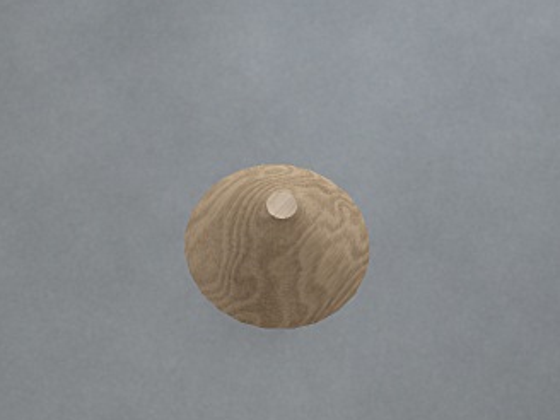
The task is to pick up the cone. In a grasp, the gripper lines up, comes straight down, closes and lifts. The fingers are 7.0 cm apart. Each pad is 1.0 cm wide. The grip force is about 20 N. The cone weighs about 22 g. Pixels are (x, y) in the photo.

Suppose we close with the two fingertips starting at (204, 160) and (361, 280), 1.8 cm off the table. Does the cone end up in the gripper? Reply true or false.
false
